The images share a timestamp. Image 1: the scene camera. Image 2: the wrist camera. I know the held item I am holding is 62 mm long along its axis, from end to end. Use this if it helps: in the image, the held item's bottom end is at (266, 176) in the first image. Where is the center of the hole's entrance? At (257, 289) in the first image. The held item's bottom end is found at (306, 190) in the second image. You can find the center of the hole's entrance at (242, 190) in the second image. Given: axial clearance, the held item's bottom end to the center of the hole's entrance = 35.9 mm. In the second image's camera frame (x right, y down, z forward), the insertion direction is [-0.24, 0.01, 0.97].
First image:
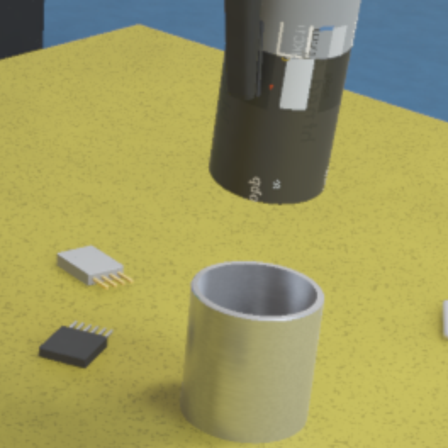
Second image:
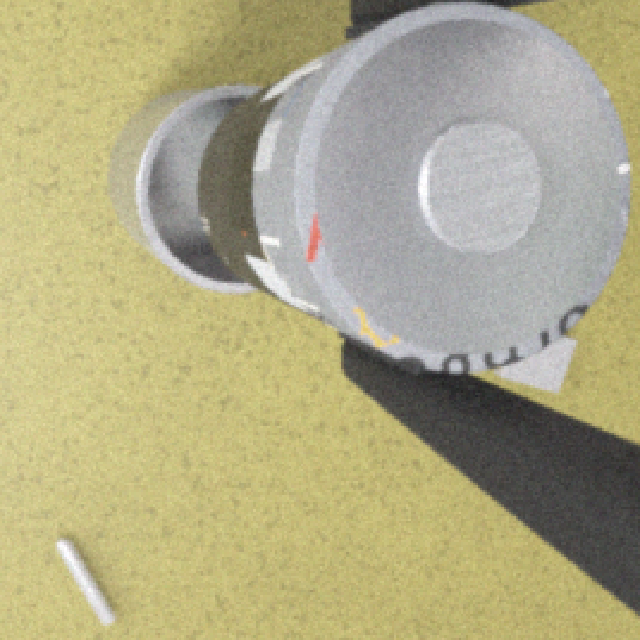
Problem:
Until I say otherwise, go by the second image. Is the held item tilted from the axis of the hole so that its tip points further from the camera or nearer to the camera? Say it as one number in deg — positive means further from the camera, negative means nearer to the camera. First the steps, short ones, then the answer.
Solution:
If it were straight, the held item would be seen about 20° from end-on
It's seen about 14° from end-on
Its back end leans 20 - 14 = 6° nearer to the camera, so its tip points further from the camera
Answer: 6

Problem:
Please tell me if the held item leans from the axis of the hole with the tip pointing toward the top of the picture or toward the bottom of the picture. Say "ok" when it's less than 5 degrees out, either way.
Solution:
ok

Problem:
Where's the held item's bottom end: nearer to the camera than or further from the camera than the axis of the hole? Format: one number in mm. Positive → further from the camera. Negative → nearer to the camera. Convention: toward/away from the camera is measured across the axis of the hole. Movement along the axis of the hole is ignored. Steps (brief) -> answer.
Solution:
The second image: tip at (306, 190), hole at (242, 190)
The first image: tip at (266, 176), hole at (257, 289)
Let g be the gap along the axis, d the offset away from the second image's camera, and s the offset downward in the second image
s ≈ -2.7 mm
In the second image it looks 9.2 mm out along the axis: 0.28 g + 0.96 d + 0.03 s = 9.2
In the first image it looks 31.4 mm out along the axis: 0.91 g + 0.28 d + 0.32 s = 31.4
Solving: g = 35.7 mm, d = -0.7 mm
Answer: -0.7

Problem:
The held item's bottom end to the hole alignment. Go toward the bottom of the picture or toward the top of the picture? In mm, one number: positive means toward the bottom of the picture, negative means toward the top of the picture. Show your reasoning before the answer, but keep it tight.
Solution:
Tip at (306, 190), hole at (242, 190)
Gap along the axis ≈ 35.9 mm
Pushed straight in, it lands at (241, 175)
Its miss has a component of 14.5 px toward the top of the picture
Scale that way ≈ 5.36 px/mm
Offset = 14.5 / 5.36 = 2.7 mm
Answer: 2.7

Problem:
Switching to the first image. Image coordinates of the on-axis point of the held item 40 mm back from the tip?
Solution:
(289, 40)

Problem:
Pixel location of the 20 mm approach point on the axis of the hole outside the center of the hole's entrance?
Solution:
(265, 225)

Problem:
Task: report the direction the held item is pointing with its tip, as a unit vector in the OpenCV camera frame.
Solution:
[-0.15, 0.78, 0.61]

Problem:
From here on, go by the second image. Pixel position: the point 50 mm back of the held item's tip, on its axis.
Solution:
(431, 188)

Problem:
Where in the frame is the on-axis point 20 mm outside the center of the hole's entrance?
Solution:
(274, 199)

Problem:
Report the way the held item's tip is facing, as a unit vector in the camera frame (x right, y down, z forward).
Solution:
[-0.15, 0.09, 0.98]

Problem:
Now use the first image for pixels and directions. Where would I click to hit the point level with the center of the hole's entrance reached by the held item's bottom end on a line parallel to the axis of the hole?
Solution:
(253, 292)

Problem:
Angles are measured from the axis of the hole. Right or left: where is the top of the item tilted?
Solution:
right

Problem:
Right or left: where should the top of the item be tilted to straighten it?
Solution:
left

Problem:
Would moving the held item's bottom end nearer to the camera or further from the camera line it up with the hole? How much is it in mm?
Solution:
further, 2.6 mm

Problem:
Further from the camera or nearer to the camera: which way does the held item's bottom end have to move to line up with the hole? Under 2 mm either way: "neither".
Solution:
further

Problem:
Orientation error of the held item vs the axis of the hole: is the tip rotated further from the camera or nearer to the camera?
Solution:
further
